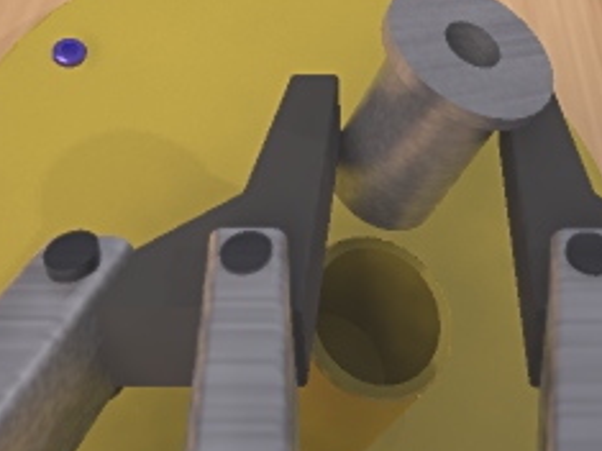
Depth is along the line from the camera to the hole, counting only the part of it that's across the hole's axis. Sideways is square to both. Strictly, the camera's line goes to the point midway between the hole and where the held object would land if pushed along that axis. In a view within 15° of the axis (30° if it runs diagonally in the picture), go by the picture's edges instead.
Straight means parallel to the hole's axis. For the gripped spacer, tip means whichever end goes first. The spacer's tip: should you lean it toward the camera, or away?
away
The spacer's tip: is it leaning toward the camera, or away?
toward
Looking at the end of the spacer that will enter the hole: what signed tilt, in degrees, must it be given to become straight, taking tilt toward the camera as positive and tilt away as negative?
-4°
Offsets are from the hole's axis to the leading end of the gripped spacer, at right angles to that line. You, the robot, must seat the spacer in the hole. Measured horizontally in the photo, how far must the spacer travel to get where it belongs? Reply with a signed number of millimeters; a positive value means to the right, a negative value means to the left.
+9 mm
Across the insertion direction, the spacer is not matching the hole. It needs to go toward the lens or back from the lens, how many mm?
Toward the lens, 14 mm.
